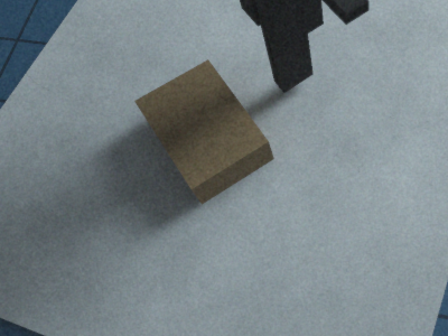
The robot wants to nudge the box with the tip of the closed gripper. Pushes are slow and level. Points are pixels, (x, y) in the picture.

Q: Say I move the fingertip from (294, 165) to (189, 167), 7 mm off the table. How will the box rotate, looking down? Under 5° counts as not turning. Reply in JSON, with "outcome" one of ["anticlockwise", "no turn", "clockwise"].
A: {"outcome": "clockwise"}
